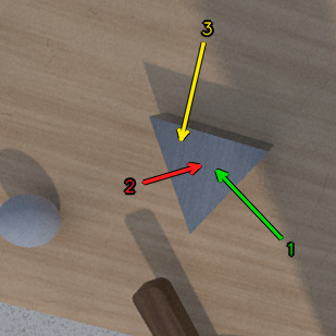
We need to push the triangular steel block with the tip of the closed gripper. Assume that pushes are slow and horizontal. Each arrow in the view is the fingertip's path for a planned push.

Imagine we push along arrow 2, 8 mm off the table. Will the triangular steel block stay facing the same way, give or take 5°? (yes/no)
yes
